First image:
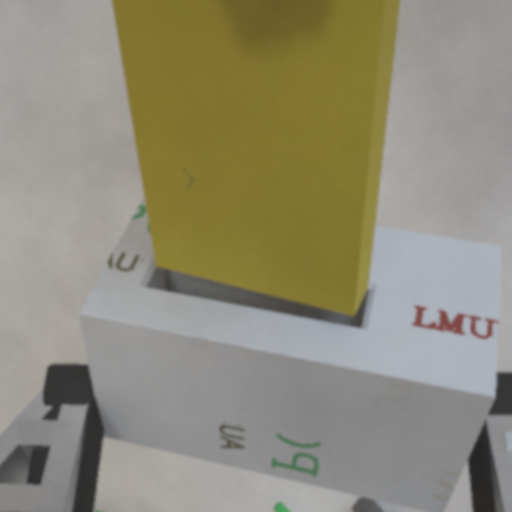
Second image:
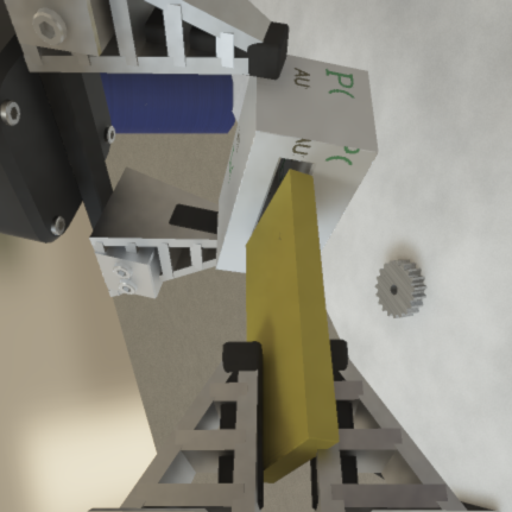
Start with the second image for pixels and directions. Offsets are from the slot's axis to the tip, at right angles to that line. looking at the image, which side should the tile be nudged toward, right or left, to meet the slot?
right
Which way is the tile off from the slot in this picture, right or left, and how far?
Left, 0.8 mm
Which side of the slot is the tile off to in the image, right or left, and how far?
Left, 0.8 mm
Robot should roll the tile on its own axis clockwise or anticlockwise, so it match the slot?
anticlockwise
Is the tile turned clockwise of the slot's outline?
Yes.
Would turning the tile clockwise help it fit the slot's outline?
No.
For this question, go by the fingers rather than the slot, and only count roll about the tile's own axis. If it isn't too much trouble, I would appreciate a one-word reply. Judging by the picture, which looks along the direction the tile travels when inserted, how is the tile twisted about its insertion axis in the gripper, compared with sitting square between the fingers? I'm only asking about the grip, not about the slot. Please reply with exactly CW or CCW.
CW
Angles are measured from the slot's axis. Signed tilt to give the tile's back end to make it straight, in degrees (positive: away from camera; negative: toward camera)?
+4°
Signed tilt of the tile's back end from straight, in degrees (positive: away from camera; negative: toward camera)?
-4°
